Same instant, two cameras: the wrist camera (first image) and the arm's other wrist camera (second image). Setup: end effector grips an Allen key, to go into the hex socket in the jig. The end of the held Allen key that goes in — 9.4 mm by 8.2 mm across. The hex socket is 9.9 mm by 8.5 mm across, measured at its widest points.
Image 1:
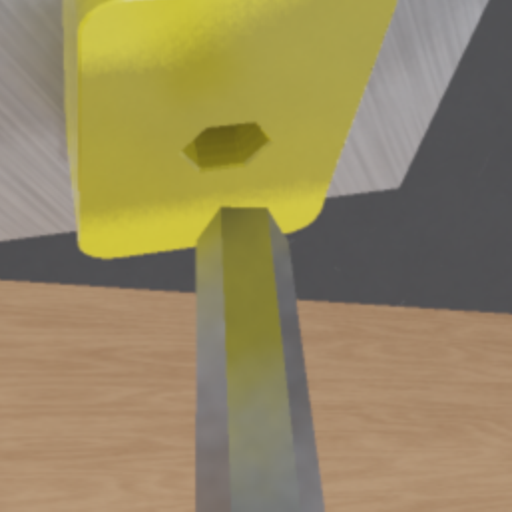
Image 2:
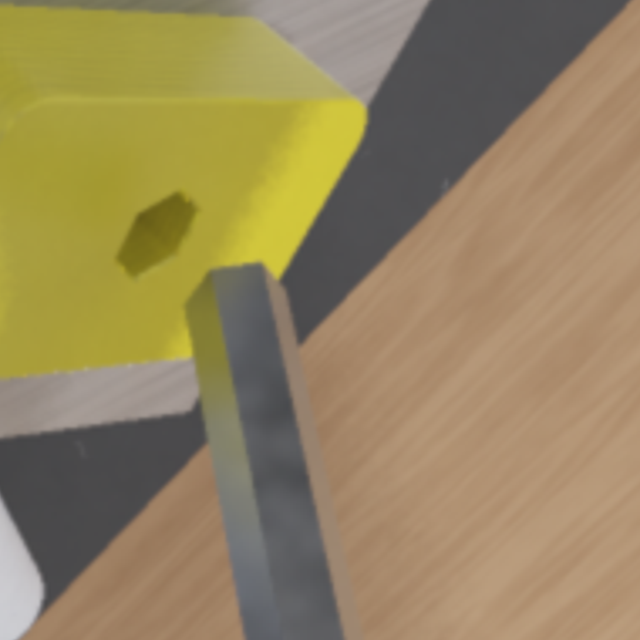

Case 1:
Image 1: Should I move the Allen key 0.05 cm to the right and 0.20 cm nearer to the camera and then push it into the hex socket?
Not yet. Tilt the Allen key's tail end 5.5° to the right and 29.4° further from the camera, pivoting on its tip. Then make that move, and slide it straight in.
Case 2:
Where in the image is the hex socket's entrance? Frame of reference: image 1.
(226, 147)
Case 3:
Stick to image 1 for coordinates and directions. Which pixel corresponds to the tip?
(242, 237)
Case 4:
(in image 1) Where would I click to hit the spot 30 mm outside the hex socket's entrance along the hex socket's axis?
(295, 439)
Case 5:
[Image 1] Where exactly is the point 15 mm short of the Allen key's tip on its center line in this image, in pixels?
(249, 340)
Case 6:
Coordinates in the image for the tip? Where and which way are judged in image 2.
(233, 293)
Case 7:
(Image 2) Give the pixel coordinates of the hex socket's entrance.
(158, 236)
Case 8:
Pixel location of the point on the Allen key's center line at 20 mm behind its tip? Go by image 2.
(265, 452)
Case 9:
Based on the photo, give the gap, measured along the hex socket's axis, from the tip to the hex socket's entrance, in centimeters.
0.94
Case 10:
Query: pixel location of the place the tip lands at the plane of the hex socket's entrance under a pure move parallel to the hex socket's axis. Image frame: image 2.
(172, 236)
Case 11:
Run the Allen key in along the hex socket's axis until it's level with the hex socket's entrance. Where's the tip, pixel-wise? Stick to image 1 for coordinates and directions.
(223, 158)
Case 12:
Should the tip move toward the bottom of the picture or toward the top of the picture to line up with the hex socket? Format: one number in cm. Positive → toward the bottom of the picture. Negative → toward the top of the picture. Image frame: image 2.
+0.09
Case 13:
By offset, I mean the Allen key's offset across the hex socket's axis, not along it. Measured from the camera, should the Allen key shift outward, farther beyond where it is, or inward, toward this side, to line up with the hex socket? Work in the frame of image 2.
Inward
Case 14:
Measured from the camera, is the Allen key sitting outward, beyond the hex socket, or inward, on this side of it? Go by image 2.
Outward
